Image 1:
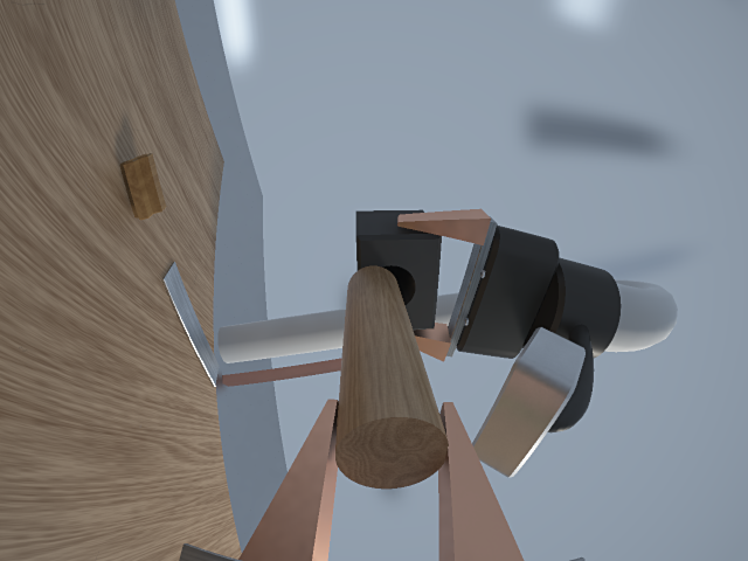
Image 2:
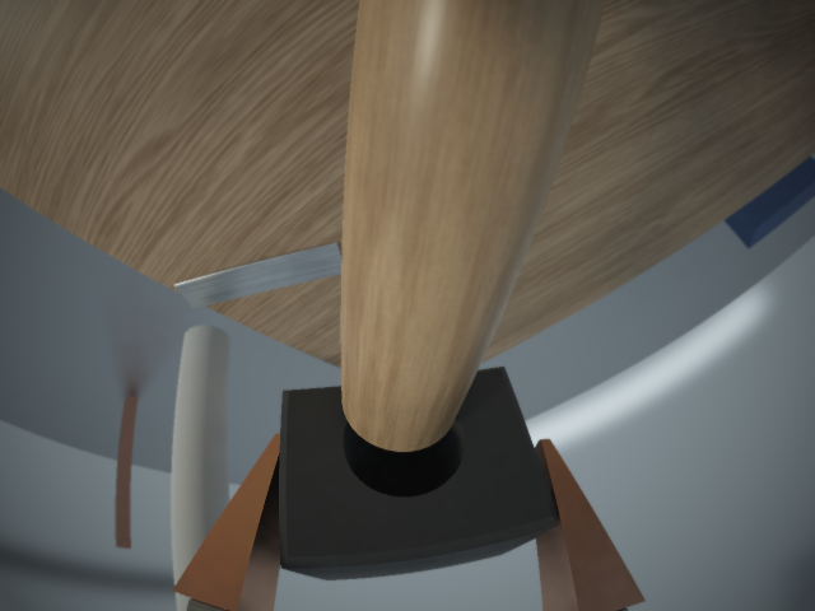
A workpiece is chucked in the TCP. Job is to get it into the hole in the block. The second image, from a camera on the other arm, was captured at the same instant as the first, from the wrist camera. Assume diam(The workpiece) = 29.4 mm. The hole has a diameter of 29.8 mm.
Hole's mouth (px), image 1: (390, 288)
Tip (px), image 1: (372, 290)
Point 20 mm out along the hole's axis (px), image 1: (394, 306)
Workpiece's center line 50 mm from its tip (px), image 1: (377, 330)
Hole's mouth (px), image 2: (404, 438)
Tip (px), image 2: (400, 399)
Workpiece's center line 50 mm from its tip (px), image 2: (437, 224)
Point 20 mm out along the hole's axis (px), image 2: (405, 396)
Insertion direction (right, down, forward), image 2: [-0.02, 0.72, 0.70]
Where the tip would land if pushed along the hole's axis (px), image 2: (400, 402)
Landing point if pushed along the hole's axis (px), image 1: (372, 288)

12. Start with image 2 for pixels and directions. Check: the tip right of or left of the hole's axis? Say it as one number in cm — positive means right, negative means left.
-0.1

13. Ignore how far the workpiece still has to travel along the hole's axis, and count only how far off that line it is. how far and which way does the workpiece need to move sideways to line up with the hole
1 mm right

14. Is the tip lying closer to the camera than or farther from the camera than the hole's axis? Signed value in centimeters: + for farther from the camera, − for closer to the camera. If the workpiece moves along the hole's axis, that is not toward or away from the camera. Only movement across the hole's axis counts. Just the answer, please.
1.0

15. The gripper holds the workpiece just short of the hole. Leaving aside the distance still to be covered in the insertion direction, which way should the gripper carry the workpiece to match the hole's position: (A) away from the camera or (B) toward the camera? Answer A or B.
B

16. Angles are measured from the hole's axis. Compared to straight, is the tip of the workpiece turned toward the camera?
Yes
